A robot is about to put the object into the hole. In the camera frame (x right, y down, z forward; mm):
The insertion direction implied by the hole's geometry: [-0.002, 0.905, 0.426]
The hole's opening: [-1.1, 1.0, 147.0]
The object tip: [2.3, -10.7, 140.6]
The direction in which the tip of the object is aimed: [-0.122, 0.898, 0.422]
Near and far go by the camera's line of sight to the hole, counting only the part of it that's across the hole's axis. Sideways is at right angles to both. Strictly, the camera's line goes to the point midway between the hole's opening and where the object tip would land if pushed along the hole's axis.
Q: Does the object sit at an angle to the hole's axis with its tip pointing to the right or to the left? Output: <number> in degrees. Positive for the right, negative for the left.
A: -7

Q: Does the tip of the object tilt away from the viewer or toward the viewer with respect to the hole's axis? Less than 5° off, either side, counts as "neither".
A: neither

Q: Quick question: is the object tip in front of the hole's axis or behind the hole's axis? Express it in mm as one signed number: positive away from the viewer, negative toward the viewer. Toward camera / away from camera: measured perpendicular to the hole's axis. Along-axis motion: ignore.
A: -1

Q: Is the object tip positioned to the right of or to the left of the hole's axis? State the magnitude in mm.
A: Right, 3 mm
